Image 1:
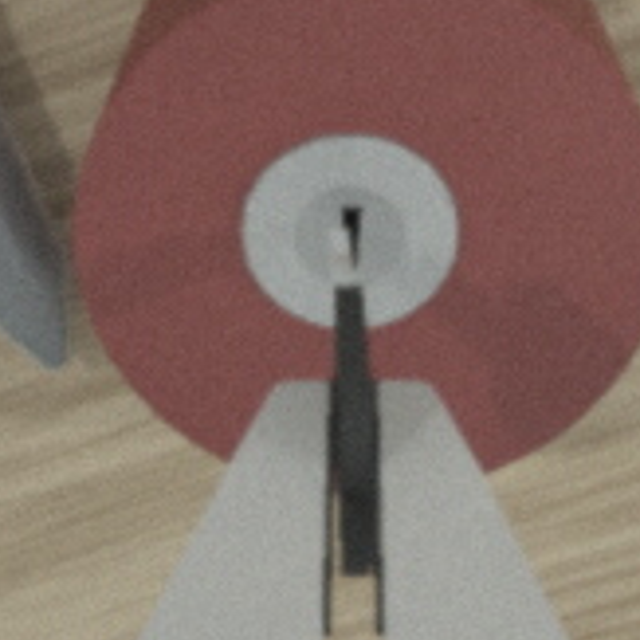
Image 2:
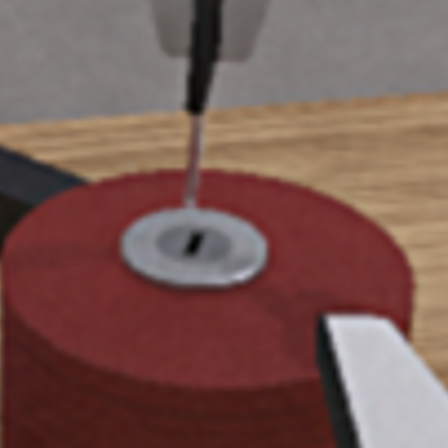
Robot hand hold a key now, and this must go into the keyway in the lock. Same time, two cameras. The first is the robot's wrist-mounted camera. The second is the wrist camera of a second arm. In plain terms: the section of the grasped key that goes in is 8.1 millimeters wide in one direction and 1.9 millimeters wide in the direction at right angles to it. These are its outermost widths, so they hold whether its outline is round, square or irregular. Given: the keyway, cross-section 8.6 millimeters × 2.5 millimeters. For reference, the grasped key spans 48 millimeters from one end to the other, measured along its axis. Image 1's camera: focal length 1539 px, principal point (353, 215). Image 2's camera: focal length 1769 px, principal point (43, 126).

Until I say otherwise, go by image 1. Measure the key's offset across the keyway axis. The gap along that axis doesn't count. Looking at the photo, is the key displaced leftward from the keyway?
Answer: Yes

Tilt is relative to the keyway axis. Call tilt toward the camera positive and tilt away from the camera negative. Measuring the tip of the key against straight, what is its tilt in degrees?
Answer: +5°

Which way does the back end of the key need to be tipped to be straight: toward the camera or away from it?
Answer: The back end needs to be tipped toward the camera.

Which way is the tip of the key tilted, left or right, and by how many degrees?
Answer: Left, 2 degrees

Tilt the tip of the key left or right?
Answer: Right

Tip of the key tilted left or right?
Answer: Left

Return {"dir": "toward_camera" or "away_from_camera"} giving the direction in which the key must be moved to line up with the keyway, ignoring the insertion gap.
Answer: {"dir": "away_from_camera"}

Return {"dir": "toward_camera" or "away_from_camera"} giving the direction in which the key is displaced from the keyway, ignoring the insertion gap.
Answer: {"dir": "toward_camera"}
